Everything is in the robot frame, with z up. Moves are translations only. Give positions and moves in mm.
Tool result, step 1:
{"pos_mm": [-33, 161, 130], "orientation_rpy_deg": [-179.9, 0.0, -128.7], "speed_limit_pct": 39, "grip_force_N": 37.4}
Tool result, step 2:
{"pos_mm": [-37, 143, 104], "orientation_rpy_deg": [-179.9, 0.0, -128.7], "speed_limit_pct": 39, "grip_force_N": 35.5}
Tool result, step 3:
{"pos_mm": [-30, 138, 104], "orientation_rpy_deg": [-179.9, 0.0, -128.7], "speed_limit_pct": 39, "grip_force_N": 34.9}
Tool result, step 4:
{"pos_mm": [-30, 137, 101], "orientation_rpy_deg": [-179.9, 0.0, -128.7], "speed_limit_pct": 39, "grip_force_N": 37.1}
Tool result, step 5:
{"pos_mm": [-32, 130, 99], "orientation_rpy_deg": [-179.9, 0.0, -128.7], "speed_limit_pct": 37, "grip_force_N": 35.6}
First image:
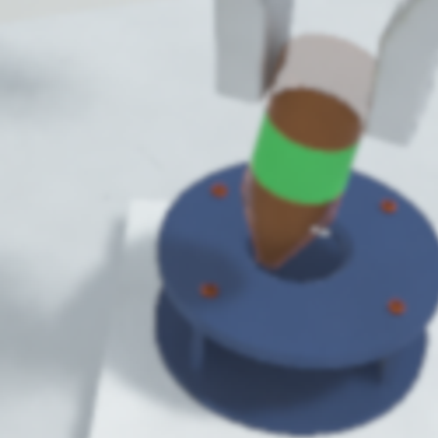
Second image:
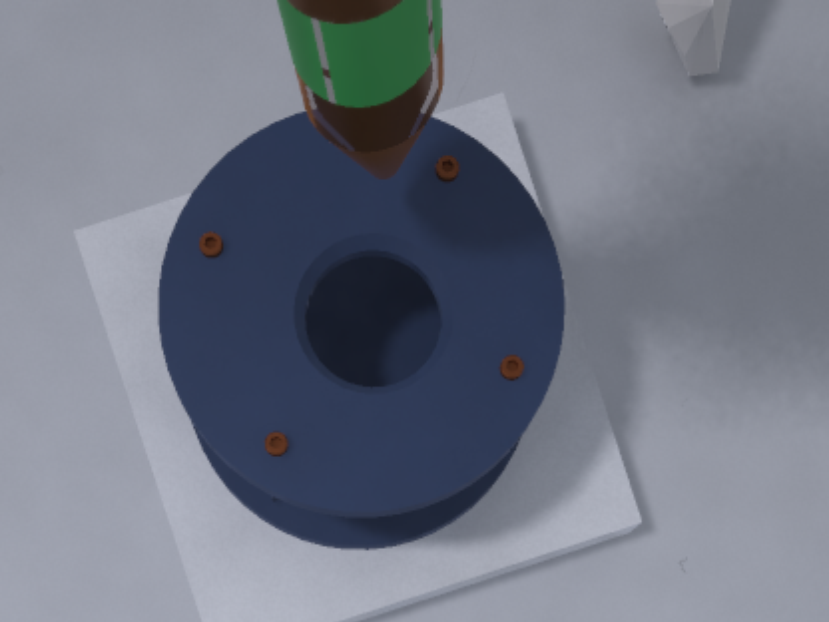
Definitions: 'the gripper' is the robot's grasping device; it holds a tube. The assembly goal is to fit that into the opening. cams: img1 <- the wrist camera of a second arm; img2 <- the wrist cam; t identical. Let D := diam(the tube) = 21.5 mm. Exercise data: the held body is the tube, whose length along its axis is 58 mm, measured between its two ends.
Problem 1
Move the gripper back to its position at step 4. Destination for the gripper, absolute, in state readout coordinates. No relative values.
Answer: [-30, 137, 101]
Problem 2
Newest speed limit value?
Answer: 37%
